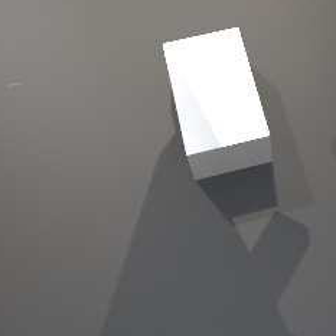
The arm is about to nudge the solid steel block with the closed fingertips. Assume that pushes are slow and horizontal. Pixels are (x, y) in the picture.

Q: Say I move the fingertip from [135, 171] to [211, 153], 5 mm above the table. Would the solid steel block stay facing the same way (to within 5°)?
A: No
